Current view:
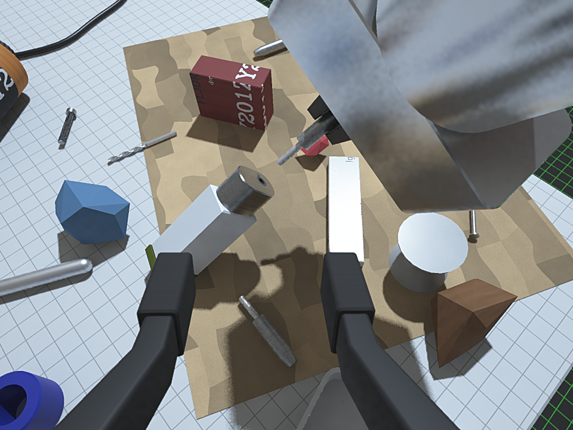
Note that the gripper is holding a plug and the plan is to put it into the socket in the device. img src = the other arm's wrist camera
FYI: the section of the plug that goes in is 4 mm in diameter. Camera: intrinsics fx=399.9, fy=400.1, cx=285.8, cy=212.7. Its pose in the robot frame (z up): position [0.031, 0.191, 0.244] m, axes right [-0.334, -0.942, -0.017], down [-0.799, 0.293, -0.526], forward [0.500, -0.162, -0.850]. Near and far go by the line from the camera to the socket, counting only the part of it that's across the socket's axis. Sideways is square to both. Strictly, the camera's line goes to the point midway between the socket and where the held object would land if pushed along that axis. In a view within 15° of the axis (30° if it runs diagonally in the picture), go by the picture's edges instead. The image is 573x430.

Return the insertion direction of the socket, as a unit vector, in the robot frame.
[-0.07, 0.77, -0.63]

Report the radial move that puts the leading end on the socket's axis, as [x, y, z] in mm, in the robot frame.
[-5.8, 3.4, 4.7]

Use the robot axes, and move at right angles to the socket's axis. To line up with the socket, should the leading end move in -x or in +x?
-x

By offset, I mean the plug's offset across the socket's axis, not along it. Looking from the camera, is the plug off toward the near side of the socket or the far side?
Far side

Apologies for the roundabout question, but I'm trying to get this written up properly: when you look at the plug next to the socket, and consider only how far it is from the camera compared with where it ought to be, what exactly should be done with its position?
Move it closer to the camera
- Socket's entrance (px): [261, 181]
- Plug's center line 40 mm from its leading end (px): [332, 117]
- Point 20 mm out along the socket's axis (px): [285, 157]
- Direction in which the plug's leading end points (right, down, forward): [-0.75, 0.59, 0.29]
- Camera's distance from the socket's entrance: 23.0 cm
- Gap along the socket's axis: 11.8 mm
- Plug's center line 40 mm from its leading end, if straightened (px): [328, 115]
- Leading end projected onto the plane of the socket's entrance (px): [264, 176]
